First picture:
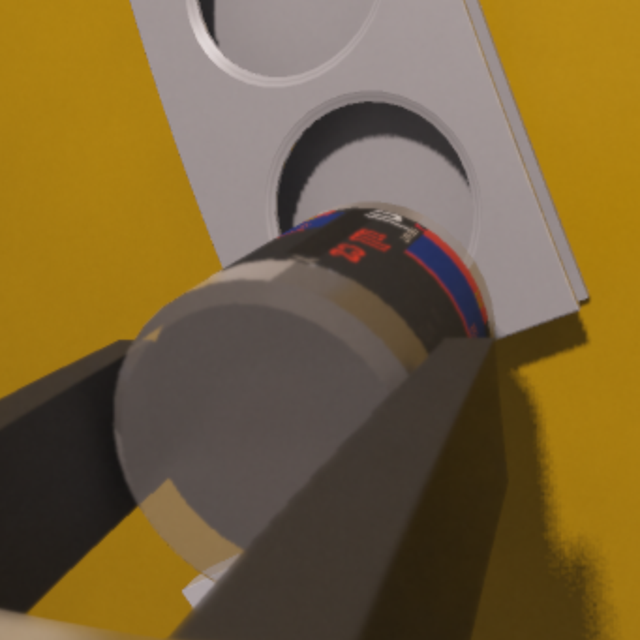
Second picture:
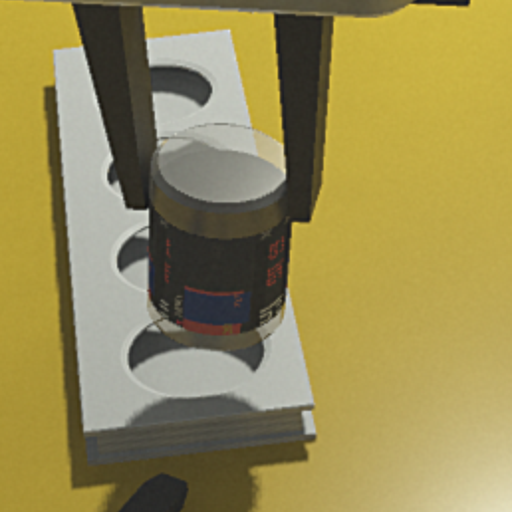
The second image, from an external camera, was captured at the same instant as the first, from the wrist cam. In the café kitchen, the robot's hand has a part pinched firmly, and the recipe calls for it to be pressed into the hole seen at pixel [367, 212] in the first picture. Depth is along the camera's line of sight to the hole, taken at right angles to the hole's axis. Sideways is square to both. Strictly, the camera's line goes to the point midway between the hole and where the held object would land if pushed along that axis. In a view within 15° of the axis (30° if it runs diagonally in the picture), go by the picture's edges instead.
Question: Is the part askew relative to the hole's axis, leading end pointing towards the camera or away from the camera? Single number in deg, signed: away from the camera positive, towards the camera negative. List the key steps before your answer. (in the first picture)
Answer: Leading end at (376, 322)
50 mm back along its center line: (267, 454)
If it were straight, that would be at (217, 436)
The difference has a component of 33.8 px towards the camera
At about 7.05 px/mm, that's 33.8 / 7.05 = 4.8 mm
Its back end leans asin(4.8 / 50) = 6° that way, so its leading end points away from the camera
Answer: 6
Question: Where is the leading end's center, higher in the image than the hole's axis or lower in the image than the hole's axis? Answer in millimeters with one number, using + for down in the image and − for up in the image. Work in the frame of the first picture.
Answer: 17.5
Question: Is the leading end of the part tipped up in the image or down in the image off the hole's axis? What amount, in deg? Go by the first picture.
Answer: up, 5°
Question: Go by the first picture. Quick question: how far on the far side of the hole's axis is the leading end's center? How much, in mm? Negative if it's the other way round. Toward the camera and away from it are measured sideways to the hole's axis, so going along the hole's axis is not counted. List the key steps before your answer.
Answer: The first picture: leading end at (376, 322), hole at (367, 212)
The second picture: leading end at (215, 309), hole at (195, 349)
Let g be the gap along the axis, d the offset away from the first picture's camera, and s the offset downward in the first picture
s ≈ 17.5 mm
In the first picture it looks 4.4 mm out along the axis: 0.4 g + 0.91 d - 0.11 s = 4.4
In the second picture it looks 10.7 mm out along the axis: 0.78 g - 0.07 d - 0.62 s = 10.7
Solving: g = 27.2 mm, d = -5.0 mm
Answer: -5.0
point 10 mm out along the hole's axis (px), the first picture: (346, 220)
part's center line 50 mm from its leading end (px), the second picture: (223, 169)
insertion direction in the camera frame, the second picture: [0.09, 0.82, 0.56]
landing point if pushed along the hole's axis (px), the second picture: (222, 383)
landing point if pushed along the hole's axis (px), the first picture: (430, 285)
